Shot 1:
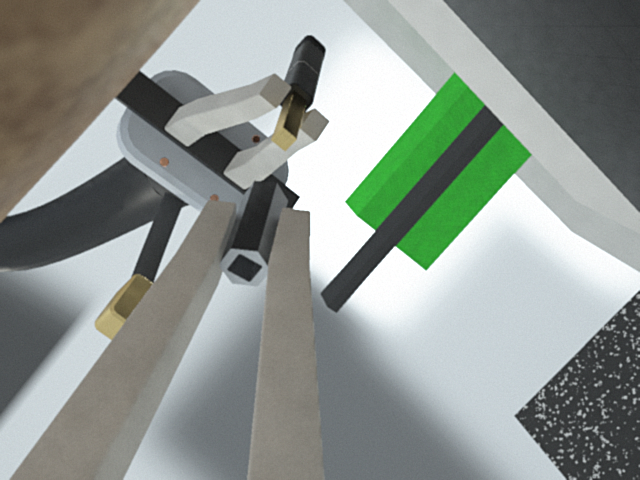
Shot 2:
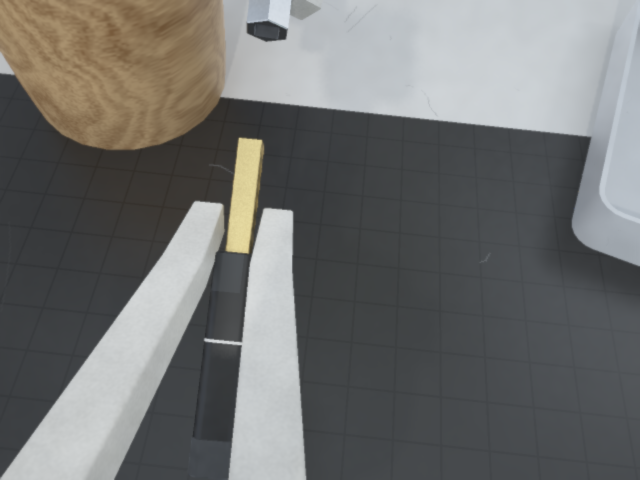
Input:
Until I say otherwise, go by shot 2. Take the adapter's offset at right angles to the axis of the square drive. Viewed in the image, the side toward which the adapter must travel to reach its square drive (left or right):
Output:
Left
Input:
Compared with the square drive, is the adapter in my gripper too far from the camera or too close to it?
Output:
It's too close to the camera.
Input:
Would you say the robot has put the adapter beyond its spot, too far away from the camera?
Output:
No
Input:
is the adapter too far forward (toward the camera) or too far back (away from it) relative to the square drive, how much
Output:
too far forward, 3 mm
